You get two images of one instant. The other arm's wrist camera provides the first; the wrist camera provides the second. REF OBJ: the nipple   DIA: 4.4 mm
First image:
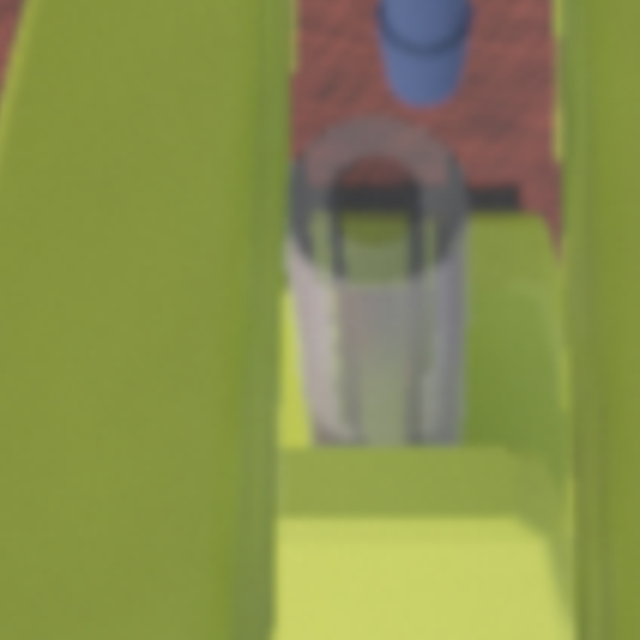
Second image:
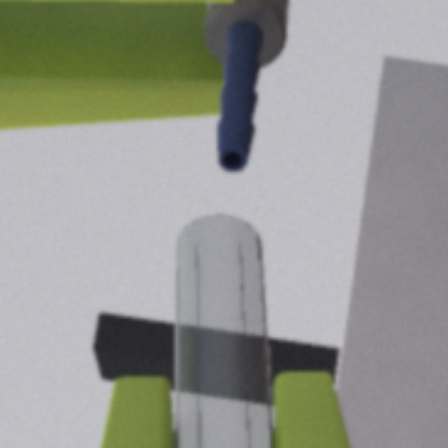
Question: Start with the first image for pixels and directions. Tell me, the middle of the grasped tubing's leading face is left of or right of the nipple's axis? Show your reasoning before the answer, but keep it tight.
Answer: Leading end at (375, 200), nipple at (424, 73)
Gap along the axis ≈ 11.8 mm
Pushed straight on, it lands at (372, 89)
Its miss has a component of 52.4 px left
Scale that way ≈ 21.51 px/mm
Offset = 52.4 / 21.51 = 2.4 mm
Answer: left

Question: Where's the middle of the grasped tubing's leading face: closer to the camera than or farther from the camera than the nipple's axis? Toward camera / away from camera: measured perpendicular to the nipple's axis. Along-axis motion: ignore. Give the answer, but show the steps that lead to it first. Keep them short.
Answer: The first image: leading end at (375, 200), nipple at (424, 73)
The second image: leading end at (218, 247), nipple at (232, 160)
Let g be the gap along the axis, d the offset away from the first image's camera, and s the offset to the right in the first image
s ≈ -2.4 mm
In the first image it looks 6.3 mm out along the axis: 0.47 g - 0.88 d - 0.02 s = 6.3
In the second image it looks 9.1 mm out along the axis: 0.6 g - 0.06 d - 0.79 s = 9.1
Solving: g = 11.9 mm, d = -0.7 mm
Answer: closer

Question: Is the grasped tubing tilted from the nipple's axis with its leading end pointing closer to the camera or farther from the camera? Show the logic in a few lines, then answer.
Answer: Leading end at (375, 200)
30 mm back along its center line: (383, 384)
If it were straight, that would be at (382, 429)
The difference has a component of 43.4 px farther from the camera
At about 16.25 px/mm, that's 43.4 / 16.25 = 2.7 mm
Its tail end leans asin(2.7 / 30) = 5° that way, so its leading end points closer to the camera
Answer: closer
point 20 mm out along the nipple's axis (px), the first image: (424, 255)
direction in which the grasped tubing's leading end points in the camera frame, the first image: [0.00, -0.46, -0.89]
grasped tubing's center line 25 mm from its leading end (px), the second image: (223, 422)
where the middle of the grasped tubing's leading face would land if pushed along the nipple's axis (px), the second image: (226, 177)

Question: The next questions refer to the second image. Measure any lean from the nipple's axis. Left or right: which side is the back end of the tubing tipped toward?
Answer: Right

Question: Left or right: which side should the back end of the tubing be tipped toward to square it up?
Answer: Left
